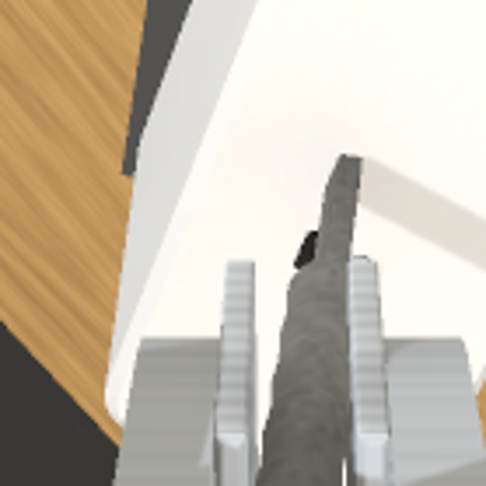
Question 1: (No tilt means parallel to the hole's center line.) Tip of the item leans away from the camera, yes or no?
Yes
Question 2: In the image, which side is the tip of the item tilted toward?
Right
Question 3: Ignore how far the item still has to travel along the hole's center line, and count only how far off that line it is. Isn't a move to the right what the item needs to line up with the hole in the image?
No
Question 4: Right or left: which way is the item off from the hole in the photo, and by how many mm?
Right, 2.4 mm
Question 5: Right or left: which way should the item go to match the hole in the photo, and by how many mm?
Left, 2.4 mm
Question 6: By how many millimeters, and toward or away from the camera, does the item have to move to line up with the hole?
7.5 mm away from the camera.
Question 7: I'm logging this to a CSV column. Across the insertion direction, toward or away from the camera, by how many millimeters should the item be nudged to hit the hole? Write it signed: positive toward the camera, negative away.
-7.5
